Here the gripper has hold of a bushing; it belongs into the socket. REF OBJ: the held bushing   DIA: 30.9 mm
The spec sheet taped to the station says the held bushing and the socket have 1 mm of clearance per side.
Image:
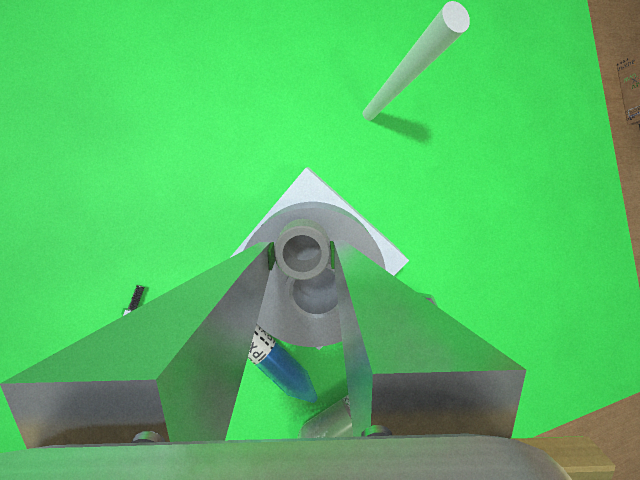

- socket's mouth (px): x=316, y=292
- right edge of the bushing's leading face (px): x=328, y=245
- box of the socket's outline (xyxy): [292, 269, 341, 315]
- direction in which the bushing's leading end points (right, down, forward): [-0.02, -0.27, 0.96]
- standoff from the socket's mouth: 6.3 mm
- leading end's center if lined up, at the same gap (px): x=316, y=297
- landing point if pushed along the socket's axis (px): x=304, y=241
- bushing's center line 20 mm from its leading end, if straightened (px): x=301, y=253

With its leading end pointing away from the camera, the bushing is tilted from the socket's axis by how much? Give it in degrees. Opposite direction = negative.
-1

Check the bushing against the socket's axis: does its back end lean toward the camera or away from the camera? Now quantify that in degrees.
away, 1°

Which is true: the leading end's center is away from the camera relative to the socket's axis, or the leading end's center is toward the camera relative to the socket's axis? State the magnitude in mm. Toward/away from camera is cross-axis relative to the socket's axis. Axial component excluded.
toward, 34.3 mm

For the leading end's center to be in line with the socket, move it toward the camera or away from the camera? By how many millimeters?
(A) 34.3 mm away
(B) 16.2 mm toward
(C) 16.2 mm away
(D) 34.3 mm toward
A
